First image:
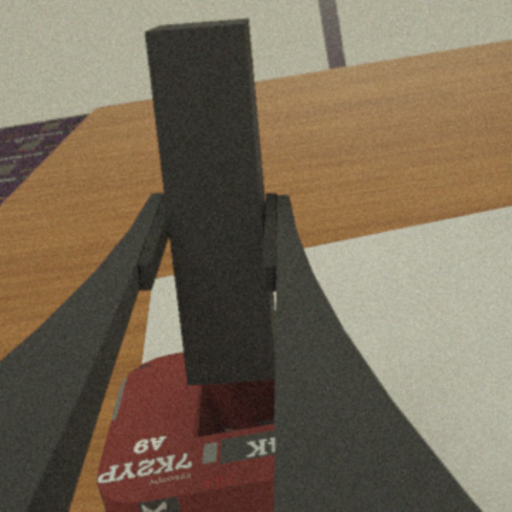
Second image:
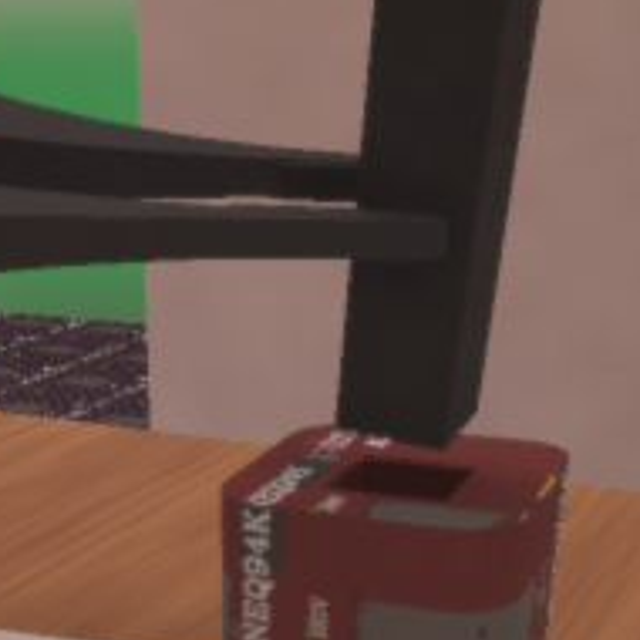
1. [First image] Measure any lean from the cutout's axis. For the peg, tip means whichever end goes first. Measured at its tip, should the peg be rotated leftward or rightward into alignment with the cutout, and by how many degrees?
Rightward, 6°
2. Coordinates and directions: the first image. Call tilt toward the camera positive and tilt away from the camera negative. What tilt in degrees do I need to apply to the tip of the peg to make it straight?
-4°
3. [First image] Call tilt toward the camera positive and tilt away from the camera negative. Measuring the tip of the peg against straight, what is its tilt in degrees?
+4°
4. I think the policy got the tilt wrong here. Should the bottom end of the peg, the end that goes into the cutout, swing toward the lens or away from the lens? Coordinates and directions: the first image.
away
